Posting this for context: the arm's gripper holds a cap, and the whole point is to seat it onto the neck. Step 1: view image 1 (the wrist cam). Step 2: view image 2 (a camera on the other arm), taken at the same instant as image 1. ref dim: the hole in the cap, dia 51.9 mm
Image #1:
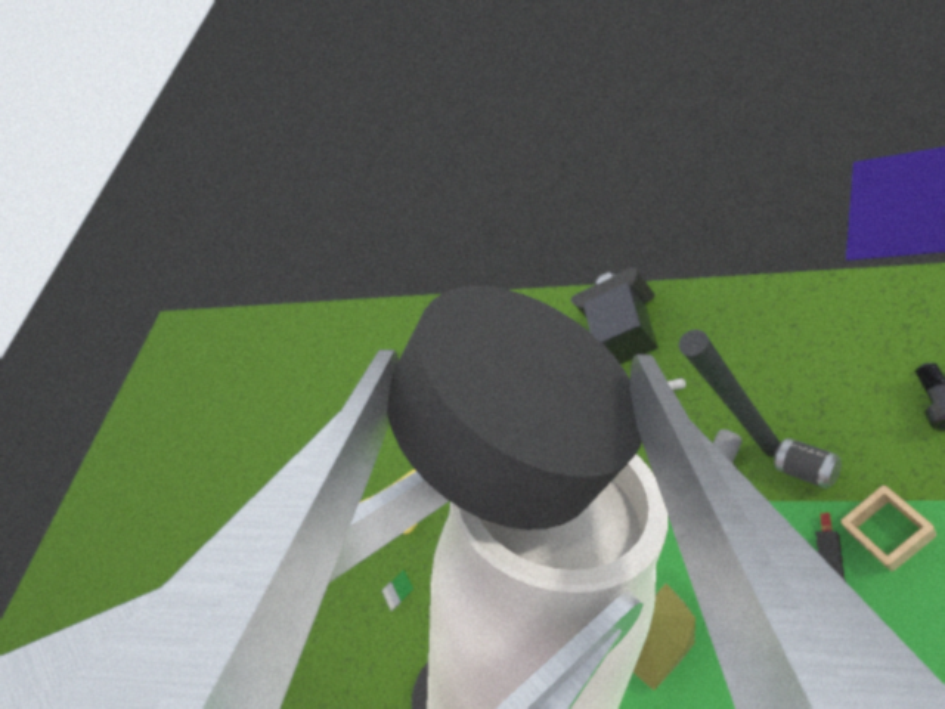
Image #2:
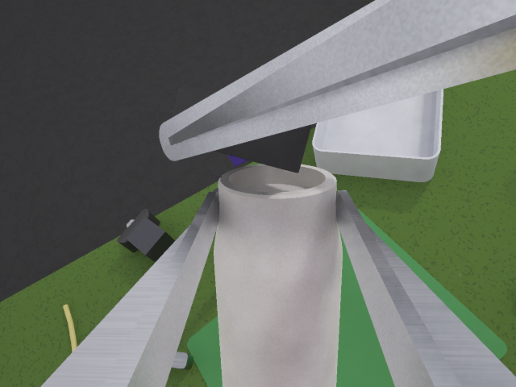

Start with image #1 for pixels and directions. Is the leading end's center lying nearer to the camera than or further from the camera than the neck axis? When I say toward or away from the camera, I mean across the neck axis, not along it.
further

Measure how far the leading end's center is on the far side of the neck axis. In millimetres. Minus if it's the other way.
7

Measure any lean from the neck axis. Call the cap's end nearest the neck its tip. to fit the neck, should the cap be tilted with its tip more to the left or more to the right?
right

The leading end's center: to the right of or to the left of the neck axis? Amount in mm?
17 mm left
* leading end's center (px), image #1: [496, 426]
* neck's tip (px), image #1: [559, 492]
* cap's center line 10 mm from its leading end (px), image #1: [515, 399]
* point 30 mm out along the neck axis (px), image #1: [578, 398]
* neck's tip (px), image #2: [276, 176]
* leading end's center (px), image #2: [233, 155]
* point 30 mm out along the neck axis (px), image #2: [276, 106]
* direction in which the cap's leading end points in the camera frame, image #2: [-0.26, 0.96, 0.07]
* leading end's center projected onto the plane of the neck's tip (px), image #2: [234, 180]
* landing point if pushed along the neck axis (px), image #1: [493, 457]

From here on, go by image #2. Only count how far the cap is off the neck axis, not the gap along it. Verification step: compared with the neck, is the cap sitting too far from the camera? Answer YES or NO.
NO
